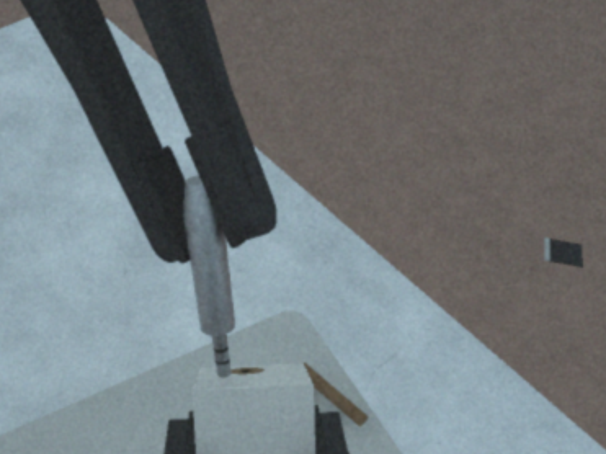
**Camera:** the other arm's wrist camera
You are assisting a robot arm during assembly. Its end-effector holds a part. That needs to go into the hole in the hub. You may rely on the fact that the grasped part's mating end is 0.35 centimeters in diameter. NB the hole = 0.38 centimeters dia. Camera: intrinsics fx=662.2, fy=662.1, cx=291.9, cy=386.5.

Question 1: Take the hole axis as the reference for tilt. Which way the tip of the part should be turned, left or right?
It should be turned to the left.
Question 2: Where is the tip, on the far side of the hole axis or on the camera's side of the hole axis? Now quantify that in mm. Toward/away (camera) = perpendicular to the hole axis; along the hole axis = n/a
Can't tell exactly from this view: probably between 16.0 mm to the camera's side and 6.0 mm to the camera's side. I'd look again from closer, or from another side.
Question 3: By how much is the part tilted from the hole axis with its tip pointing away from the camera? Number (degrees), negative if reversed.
25
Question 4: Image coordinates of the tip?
[224, 375]
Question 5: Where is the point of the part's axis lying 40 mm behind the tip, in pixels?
[203, 219]
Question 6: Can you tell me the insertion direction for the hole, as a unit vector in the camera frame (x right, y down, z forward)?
[0.03, 0.98, 0.21]
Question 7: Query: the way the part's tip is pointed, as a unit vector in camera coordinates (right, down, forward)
[0.04, 0.79, 0.61]
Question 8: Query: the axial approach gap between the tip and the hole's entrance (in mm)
2.0 mm
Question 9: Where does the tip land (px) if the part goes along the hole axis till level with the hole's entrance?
[224, 383]
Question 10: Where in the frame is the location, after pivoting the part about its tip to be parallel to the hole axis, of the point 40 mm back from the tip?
[215, 204]
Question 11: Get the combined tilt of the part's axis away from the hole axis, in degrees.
26°
